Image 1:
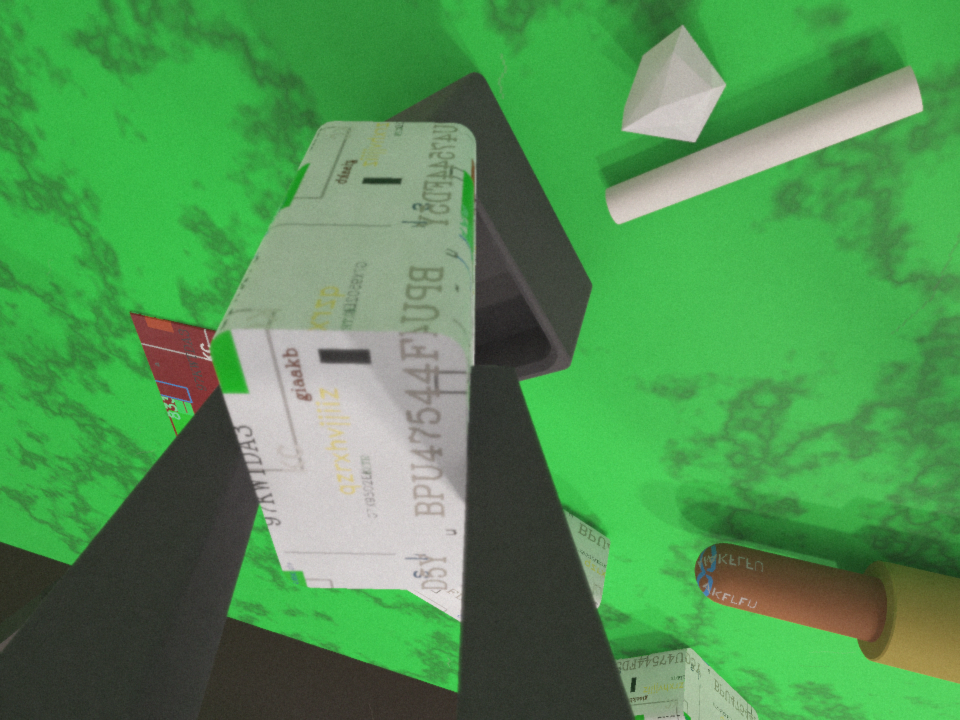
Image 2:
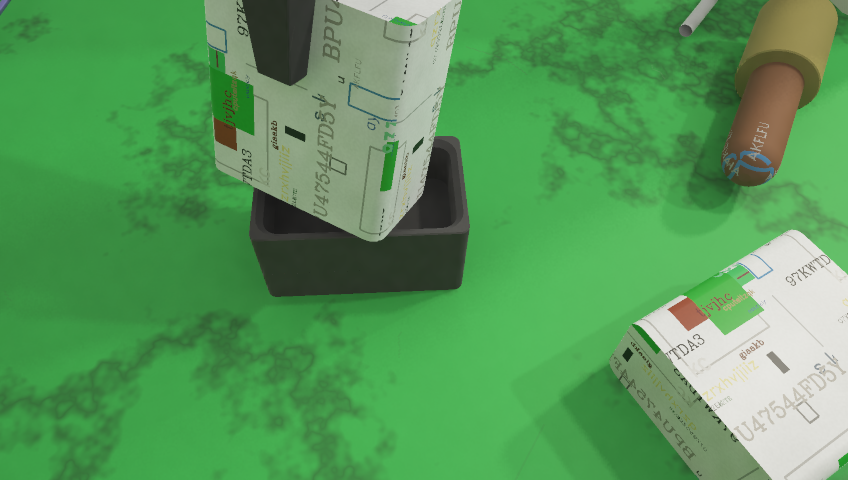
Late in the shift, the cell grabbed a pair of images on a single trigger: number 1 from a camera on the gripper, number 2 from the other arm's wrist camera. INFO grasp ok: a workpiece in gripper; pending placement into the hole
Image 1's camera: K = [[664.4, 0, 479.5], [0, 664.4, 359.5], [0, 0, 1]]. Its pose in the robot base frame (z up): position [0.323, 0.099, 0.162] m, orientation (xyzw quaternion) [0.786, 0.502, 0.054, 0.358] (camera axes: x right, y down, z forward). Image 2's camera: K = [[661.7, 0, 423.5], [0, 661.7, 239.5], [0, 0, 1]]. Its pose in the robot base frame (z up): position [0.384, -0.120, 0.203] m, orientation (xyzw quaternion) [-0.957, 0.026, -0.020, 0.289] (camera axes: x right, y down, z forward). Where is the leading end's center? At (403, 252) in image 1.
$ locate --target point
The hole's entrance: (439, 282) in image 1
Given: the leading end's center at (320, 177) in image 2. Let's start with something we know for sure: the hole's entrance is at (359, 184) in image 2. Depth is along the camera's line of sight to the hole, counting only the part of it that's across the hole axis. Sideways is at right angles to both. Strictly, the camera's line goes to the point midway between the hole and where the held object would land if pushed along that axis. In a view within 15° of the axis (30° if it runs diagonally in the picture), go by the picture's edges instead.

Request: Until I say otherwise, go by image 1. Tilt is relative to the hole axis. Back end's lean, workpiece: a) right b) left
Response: a

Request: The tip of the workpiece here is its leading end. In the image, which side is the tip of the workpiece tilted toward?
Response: Left

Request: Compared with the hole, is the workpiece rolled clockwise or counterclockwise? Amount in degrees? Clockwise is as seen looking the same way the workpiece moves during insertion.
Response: 31° clockwise

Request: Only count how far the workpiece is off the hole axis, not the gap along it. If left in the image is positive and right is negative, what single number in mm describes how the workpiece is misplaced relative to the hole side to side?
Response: +10.7 mm

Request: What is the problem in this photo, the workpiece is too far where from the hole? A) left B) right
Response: A

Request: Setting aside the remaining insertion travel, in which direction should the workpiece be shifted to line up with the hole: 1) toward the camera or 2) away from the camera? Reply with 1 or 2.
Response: 2
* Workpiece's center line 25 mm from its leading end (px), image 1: (391, 319)
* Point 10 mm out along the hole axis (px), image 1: (425, 305)
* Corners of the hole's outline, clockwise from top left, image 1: (314, 199), (427, 141), (556, 360), (448, 390)
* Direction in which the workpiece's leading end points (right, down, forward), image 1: [0.01, -0.66, 0.75]
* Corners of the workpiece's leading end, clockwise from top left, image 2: (209, 165), (273, 119), (427, 188), (377, 246)
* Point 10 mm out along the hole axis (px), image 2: (358, 164)
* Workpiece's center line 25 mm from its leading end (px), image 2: (325, 109)
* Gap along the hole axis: 4.8 mm
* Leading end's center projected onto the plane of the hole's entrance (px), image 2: (322, 186)
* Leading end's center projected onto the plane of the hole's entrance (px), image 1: (411, 242)
